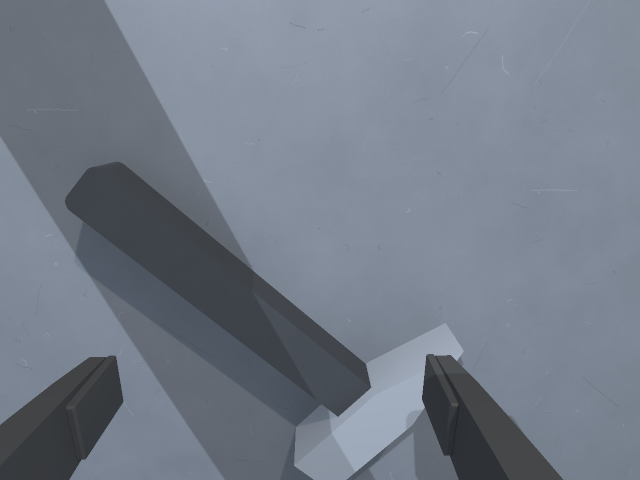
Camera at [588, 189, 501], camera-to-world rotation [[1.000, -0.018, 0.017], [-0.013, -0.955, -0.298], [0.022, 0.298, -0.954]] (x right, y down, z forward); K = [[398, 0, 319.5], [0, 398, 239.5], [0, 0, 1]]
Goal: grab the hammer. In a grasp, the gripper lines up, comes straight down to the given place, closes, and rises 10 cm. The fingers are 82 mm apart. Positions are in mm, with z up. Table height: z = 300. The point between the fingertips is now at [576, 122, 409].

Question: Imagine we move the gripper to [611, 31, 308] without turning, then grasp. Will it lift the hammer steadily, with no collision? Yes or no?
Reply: Yes
